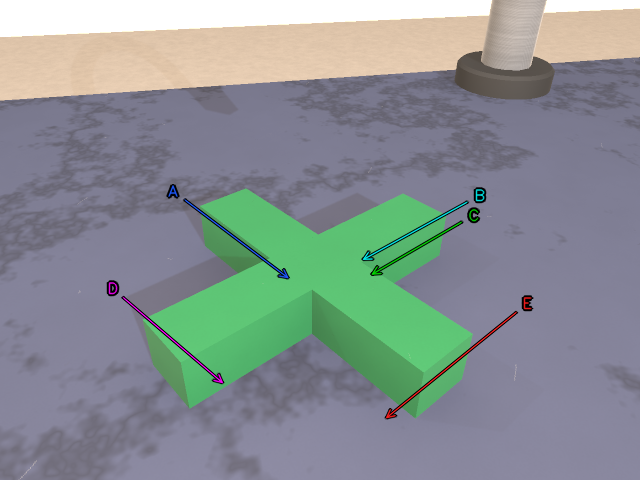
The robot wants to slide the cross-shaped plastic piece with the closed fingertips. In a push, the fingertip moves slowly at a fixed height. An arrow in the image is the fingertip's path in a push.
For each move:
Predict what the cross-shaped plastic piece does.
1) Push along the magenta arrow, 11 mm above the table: It slides, and turns counterclockwise by about 30° (seen from above).
